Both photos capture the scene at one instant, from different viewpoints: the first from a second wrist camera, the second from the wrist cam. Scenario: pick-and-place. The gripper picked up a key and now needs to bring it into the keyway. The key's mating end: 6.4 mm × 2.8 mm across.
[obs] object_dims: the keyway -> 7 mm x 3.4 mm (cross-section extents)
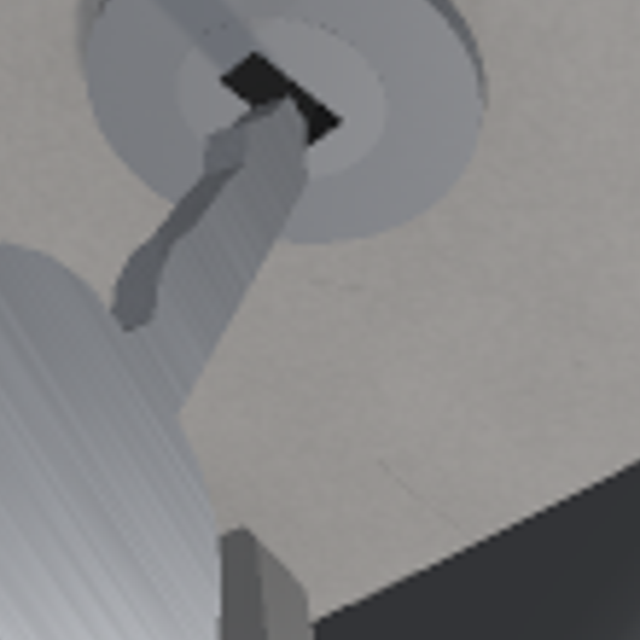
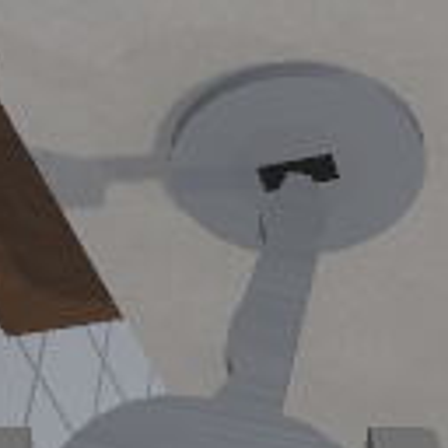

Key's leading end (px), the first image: (277, 115)
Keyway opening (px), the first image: (281, 100)
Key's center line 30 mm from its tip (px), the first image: (75, 448)
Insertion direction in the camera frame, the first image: [0.24, -0.59, 0.77]
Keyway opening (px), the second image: (298, 172)
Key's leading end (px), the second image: (298, 183)
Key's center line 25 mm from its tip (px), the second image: (236, 419)
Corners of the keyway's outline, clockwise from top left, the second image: (255, 167), (331, 152), (339, 178), (265, 192)
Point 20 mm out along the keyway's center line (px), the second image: (302, 351)
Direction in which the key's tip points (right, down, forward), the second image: [0.24, -0.74, 0.63]
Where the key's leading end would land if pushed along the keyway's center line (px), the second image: (297, 172)
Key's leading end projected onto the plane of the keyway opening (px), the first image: (281, 99)
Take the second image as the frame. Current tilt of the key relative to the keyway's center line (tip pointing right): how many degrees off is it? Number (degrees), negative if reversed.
12
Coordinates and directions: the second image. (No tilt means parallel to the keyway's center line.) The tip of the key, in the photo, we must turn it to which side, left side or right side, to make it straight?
left
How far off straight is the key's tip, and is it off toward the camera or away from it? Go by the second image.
2°, toward the camera
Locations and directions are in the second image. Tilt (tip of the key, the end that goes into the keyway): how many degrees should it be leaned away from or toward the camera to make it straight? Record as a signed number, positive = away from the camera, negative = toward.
2°
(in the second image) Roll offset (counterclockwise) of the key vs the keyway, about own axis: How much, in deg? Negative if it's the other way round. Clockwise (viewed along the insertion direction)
-17
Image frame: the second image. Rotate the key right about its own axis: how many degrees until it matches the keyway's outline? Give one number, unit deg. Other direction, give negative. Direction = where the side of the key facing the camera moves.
-17
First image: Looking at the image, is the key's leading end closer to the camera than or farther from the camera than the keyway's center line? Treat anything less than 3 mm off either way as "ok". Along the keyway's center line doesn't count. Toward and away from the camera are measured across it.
ok
